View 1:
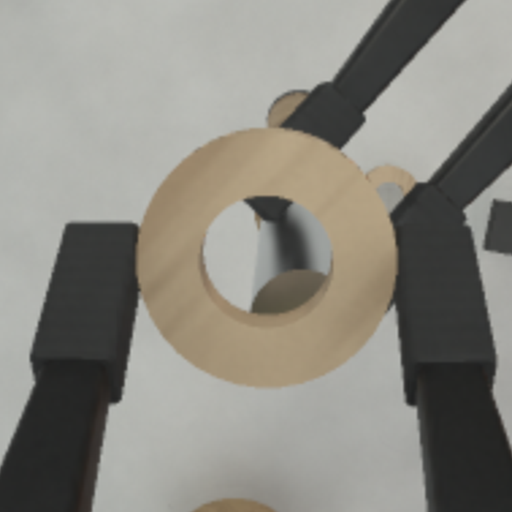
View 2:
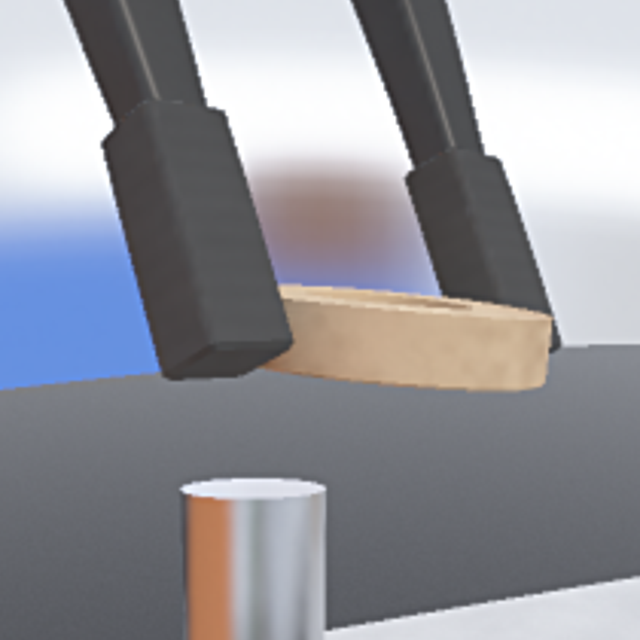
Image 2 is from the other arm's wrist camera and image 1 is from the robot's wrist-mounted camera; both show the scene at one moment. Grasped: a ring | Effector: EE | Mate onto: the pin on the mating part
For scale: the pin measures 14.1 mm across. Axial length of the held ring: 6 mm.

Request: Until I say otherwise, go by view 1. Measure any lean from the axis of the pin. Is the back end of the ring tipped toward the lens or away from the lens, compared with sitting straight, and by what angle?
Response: Toward the lens, 6°
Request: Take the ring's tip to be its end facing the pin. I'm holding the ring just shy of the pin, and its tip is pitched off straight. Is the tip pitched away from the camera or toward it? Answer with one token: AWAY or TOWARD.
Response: AWAY
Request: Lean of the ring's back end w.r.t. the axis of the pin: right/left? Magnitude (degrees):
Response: 0 deg
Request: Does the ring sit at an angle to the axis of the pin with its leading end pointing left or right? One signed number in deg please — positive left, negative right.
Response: 0
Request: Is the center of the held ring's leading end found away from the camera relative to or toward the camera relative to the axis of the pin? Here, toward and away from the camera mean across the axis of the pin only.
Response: Toward
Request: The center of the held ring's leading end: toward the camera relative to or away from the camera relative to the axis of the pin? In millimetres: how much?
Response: 12.8 mm toward
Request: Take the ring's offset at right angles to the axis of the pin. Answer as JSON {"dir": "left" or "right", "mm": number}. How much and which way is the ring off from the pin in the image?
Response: {"dir": "left", "mm": 4.6}
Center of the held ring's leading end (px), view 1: (267, 252)
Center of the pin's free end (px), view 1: (302, 320)
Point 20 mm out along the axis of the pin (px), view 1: (303, 380)
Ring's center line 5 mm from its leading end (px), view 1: (266, 260)
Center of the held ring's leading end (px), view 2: (383, 365)
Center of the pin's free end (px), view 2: (253, 488)
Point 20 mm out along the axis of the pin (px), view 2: (252, 282)
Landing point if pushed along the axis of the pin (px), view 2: (381, 498)
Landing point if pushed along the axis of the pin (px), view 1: (270, 225)
